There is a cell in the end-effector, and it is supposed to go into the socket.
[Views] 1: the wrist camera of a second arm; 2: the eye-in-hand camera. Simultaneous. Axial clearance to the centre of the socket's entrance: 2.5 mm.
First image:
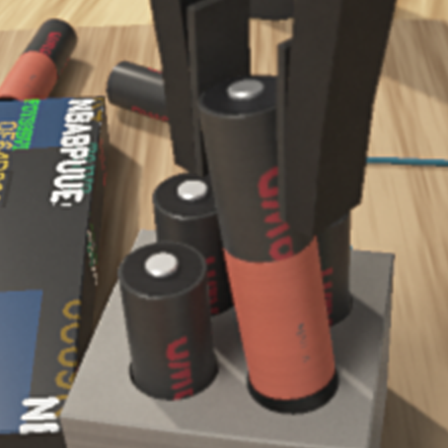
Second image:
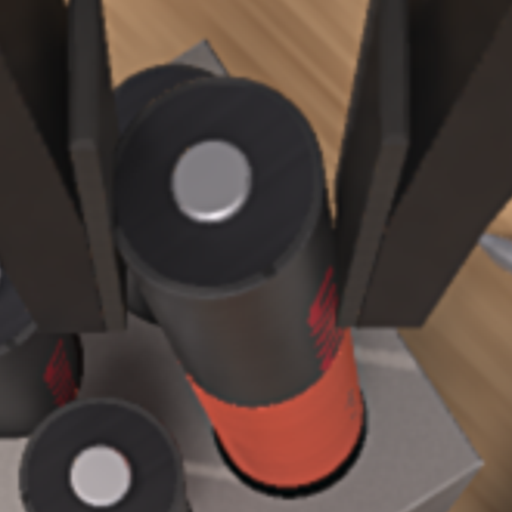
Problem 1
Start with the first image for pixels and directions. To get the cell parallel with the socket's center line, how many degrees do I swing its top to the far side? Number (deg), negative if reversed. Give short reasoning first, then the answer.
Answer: Tip at (292, 372)
50 mm back along its center line: (257, 165)
If it were straight, that would be at (289, 177)
The difference has a component of 14.9 px to the far side
At about 2.99 px/mm, that's 14.9 / 2.99 = 5.0 mm
Its top leans asin(5.0 / 50) = 6° that way, so its tip points to the near side
=> -6
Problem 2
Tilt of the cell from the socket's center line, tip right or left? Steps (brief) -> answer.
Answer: Tip at (292, 372)
50 mm back along its center line: (257, 165)
If it were straight, that would be at (289, 177)
The difference has a component of 31.8 px left
At about 5.33 px/mm, that's 31.8 / 5.33 = 6.0 mm
Its top leans asin(6.0 / 50) = 7° that way, so its tip points right
=> Right
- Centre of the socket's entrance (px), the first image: (292, 380)
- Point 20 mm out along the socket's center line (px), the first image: (291, 310)
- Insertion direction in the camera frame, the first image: [-0.08, 0.81, 0.57]
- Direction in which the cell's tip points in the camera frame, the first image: [0.06, 0.86, 0.51]
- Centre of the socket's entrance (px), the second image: (289, 421)
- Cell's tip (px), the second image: (290, 415)
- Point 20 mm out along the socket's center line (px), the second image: (300, 370)
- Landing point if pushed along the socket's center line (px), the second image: (289, 420)
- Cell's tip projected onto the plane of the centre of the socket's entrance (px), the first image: (292, 380)
